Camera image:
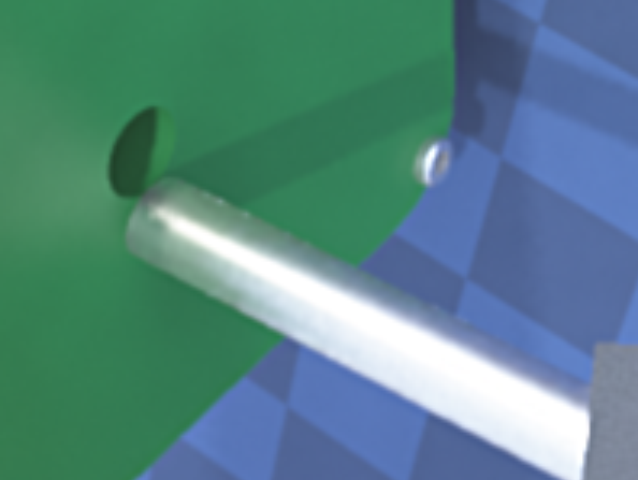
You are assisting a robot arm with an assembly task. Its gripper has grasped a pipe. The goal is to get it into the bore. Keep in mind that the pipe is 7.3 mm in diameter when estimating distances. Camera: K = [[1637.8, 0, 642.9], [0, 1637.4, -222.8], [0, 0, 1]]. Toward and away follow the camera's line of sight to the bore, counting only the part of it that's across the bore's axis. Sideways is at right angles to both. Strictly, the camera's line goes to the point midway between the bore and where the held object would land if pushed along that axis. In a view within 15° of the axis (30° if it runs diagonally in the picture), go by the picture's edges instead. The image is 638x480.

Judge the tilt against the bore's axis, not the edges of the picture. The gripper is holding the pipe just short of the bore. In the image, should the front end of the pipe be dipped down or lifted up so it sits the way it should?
down

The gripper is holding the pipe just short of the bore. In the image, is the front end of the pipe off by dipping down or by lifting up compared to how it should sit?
up

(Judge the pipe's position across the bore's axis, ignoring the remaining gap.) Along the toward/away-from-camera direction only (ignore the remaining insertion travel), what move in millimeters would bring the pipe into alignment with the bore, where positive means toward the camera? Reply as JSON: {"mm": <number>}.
{"mm": 5}

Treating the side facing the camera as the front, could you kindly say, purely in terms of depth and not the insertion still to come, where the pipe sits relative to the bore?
Behind it

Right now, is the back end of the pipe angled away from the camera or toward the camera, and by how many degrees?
Away from the camera, 4 degrees

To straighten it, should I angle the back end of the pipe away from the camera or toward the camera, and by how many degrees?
Toward the camera, 4 degrees

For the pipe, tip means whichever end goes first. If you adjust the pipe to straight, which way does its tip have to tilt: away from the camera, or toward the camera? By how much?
Away from the camera, 4 degrees

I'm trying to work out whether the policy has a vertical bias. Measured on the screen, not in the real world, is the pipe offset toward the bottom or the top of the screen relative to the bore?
Bottom
